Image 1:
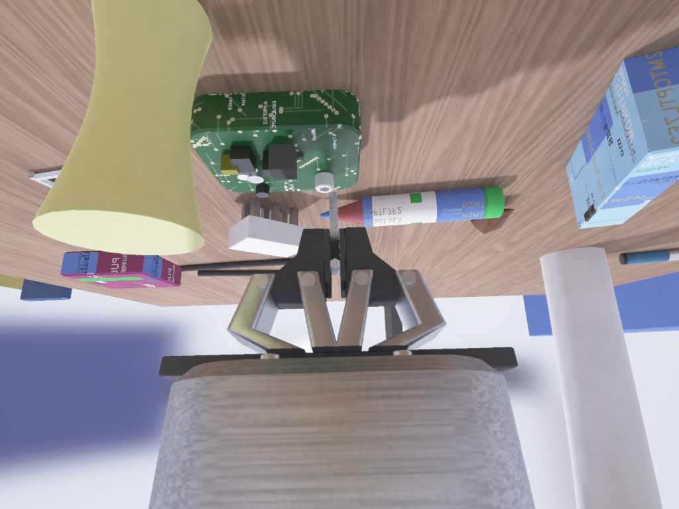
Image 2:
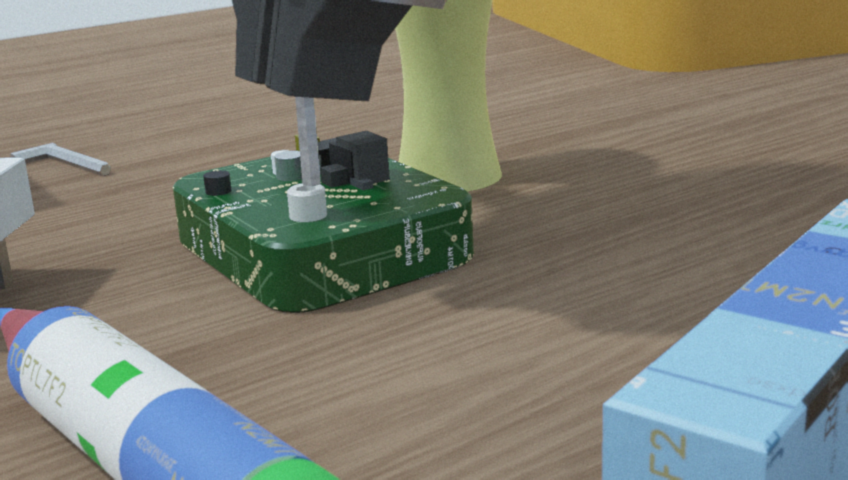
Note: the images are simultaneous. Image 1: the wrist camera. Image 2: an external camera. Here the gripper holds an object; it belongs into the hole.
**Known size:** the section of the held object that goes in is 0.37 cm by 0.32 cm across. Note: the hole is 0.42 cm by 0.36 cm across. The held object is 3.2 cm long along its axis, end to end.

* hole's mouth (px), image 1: (324, 189)
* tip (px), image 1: (333, 193)
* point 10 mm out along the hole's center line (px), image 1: (325, 213)
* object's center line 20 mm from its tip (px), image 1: (334, 243)
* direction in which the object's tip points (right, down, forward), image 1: [-0.03, -0.97, 0.26]
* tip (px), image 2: (311, 184)
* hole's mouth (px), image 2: (305, 188)
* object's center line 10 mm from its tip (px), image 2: (307, 132)
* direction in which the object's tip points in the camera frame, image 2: [0.04, 0.93, 0.36]
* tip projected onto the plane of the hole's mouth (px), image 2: (312, 192)
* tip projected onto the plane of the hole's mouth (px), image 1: (332, 189)

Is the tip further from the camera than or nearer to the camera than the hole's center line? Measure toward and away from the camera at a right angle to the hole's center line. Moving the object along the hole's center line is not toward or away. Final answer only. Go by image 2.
nearer

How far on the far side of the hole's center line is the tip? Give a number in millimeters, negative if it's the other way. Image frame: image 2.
-3.0

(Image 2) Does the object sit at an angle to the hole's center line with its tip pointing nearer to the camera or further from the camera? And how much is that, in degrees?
0 deg

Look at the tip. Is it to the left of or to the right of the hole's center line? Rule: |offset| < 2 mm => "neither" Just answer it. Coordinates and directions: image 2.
neither

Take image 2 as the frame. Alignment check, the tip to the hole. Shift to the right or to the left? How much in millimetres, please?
left, 1.2 mm

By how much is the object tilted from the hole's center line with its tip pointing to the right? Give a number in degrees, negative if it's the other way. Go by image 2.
0

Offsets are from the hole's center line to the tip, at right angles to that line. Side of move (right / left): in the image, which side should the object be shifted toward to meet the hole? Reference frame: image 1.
Left

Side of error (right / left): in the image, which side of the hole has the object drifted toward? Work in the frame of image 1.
Right
